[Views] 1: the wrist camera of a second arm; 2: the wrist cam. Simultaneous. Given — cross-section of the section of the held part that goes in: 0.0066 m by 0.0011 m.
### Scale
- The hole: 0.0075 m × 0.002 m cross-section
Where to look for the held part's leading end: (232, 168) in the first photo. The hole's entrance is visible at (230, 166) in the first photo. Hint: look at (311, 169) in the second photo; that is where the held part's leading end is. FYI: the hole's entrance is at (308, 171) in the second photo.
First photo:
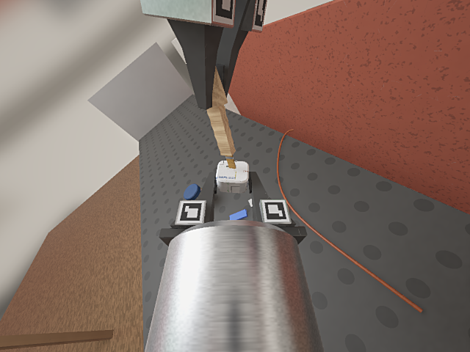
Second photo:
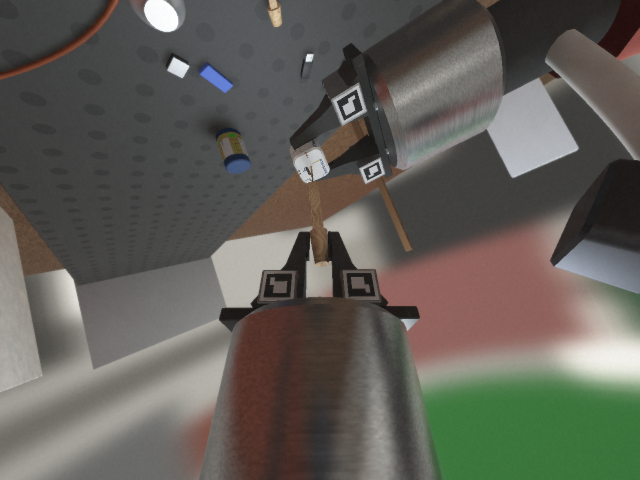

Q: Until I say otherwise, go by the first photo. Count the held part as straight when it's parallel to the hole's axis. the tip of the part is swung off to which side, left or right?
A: right
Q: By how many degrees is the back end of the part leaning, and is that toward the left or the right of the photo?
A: 12°, toward the left.
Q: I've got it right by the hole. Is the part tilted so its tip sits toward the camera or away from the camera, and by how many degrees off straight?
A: Tip toward the camera, 14°
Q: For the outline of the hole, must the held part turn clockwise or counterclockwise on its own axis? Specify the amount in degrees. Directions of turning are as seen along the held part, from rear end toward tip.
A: Hard to tell from this view: probably between 2° counterclockwise and 31° counterclockwise. I'd look again from closer, or from another side.
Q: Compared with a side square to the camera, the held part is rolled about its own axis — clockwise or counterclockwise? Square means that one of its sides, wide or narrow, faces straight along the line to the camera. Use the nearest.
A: Clockwise
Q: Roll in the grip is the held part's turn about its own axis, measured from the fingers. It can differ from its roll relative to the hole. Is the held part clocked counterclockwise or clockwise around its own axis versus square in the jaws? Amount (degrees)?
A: Hard to tell from this view: probably between 20° clockwise and 9° counterclockwise. A closer look or another angle would help.
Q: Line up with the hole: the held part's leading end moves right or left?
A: Left
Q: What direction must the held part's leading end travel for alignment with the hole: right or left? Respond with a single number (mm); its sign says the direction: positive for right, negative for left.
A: -1.4
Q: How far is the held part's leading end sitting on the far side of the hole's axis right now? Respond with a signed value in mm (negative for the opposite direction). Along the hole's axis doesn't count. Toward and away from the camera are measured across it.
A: -2.8
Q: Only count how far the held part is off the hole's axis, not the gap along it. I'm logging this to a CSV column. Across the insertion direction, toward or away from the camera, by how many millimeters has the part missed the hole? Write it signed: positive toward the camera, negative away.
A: 2.8
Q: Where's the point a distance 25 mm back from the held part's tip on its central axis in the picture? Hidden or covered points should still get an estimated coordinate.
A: (224, 139)
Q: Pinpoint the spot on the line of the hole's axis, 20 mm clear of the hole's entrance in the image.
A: (230, 148)
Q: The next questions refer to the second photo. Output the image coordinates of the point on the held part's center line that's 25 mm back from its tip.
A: (314, 199)
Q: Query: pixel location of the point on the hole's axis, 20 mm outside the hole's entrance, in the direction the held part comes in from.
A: (314, 188)
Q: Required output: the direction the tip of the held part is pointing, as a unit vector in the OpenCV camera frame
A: [-0.11, -0.93, 0.35]
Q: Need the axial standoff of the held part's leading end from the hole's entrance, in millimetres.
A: 1.3
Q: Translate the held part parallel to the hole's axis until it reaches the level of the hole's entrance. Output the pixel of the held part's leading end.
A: (310, 167)
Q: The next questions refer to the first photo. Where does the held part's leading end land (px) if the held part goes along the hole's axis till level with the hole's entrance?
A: (232, 169)
